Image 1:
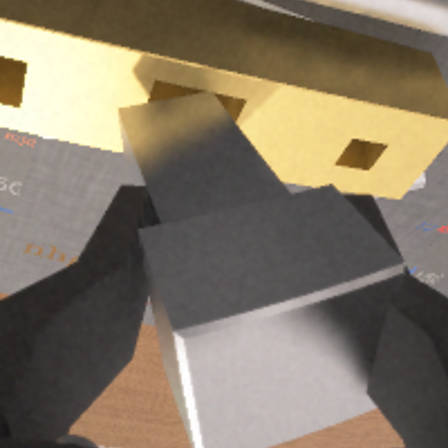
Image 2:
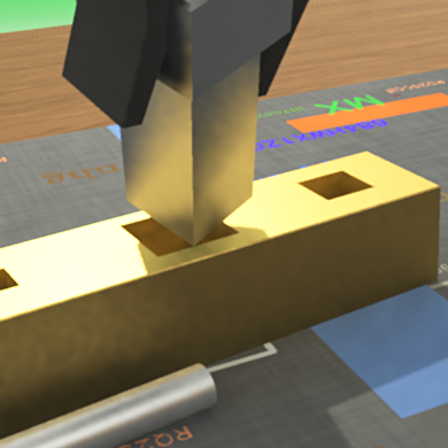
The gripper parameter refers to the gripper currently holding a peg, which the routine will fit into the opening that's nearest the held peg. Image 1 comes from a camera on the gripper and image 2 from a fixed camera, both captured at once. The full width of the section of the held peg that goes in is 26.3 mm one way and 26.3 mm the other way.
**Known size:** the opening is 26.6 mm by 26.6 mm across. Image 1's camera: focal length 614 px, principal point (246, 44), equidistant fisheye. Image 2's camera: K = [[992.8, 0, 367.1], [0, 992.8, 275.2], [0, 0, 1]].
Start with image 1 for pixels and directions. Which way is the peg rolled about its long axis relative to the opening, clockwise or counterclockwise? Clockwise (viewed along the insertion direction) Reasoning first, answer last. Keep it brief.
Across its tip, its midline runs from (126, 148) to (209, 132)
Matched to the opening, that would run from (127, 135) to (208, 144)
So it's rolled about 19° counterclockwise
Final answer: Counterclockwise
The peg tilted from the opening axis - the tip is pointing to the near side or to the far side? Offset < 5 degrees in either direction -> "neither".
Far side
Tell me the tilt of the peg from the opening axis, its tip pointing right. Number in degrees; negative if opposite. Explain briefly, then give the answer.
Tip at (168, 140)
50 mm back along its center line: (222, 244)
If it were straight, that would be at (167, 301)
The difference has a component of 54.9 px right
At about 4.58 px/mm, that's 54.9 / 4.58 = 12.0 mm
Its rear end leans asin(12.0 / 50) = 14° that way, so its tip points left
Final answer: -14
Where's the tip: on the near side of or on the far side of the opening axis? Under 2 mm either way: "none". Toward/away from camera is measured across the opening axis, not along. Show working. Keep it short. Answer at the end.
Image 1: tip at (168, 140), opening at (188, 122)
Image 2: tip at (190, 201), opening at (178, 229)
Let g be the gap along the axis, d the offset away from image 1's camera, and s the offset to the right in image 1
s ≈ -5.5 mm
In image 1 it looks 5.1 mm out along the axis: 0.73 g + 0.69 d + 0.01 s = 5.1
In image 2 it looks 4.2 mm across the axis (right is positive): -0.65 d - 0.76 s = 4.2
Solving: g = 7.1 mm, d = 0.0 mm
Final answer: none
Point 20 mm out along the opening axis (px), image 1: (188, 176)
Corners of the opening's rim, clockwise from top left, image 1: (155, 79), (247, 99), (217, 158), (132, 142)
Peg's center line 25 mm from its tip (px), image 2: (189, 141)
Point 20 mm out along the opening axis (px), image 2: (172, 166)
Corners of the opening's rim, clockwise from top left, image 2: (119, 225), (197, 204), (239, 232), (158, 257)
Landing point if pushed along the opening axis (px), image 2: (192, 223)
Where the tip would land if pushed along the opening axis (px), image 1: (169, 121)
